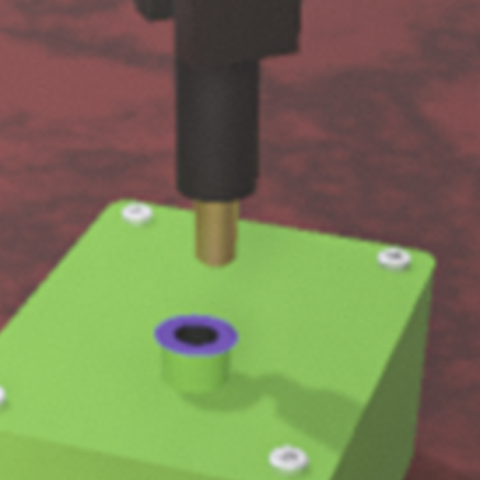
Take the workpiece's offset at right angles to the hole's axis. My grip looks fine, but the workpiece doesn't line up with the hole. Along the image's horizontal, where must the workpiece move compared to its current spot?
To the left of it.
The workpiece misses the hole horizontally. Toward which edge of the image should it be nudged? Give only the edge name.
left
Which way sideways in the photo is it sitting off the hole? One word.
right
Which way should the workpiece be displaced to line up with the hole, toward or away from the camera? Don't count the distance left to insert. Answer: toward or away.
toward
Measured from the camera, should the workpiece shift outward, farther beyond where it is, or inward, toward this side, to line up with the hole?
Inward
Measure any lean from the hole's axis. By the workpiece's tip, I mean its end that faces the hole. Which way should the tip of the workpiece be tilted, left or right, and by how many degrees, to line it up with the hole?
Left, 2 degrees
